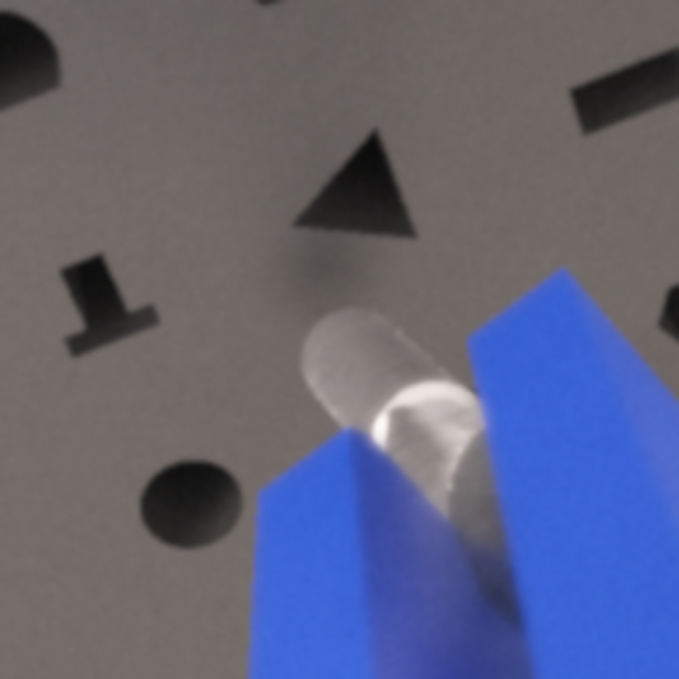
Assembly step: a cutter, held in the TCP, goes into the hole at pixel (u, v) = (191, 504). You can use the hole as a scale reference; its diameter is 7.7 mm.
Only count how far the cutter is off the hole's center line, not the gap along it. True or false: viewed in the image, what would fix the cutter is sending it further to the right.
False
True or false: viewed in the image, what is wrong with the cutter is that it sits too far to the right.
True
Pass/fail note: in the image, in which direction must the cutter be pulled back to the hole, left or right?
Left
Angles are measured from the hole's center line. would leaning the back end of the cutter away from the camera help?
yes
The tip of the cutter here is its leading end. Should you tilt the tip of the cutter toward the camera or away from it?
toward
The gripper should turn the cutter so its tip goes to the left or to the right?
So the tip goes to the right.
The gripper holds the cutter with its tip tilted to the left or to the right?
The tip is tilted to the left.
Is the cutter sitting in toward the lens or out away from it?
in
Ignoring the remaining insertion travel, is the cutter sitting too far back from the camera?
No.
